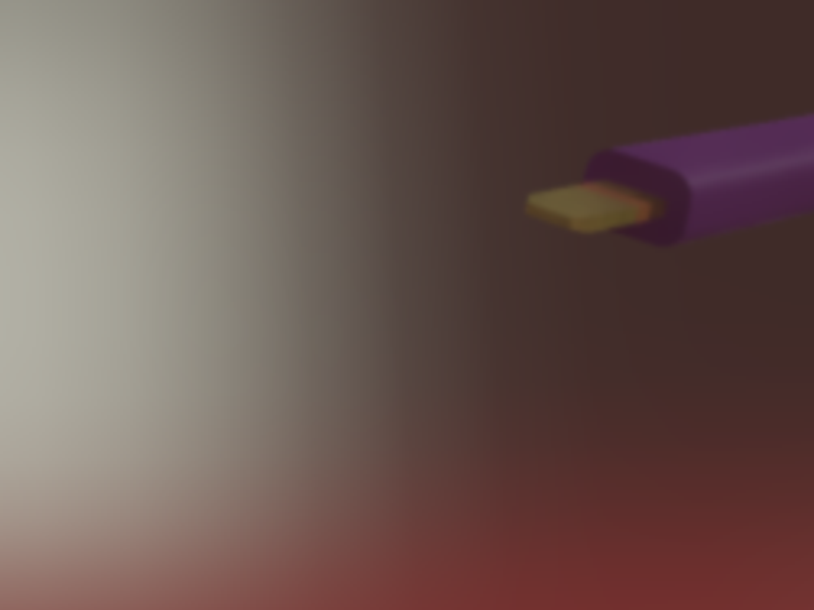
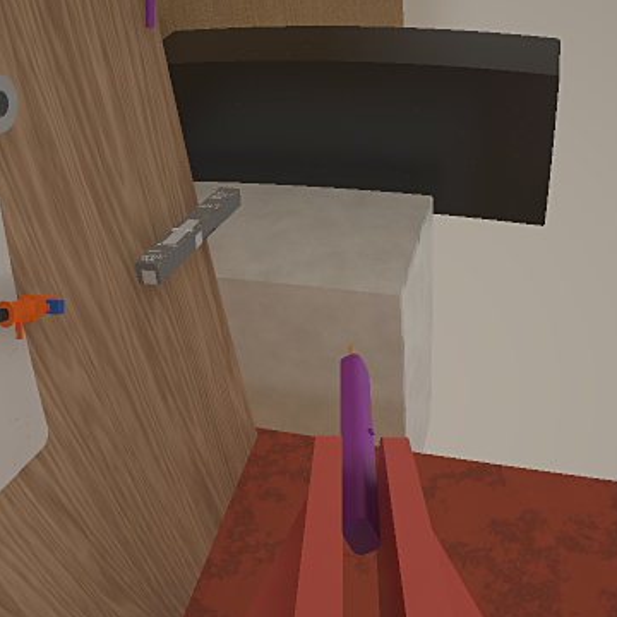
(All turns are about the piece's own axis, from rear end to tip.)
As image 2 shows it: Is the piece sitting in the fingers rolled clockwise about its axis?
no
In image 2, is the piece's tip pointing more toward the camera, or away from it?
away
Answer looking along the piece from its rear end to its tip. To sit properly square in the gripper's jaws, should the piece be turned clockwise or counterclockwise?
clockwise
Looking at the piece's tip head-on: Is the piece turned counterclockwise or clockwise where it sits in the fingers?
clockwise
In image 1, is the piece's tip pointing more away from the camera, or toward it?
toward
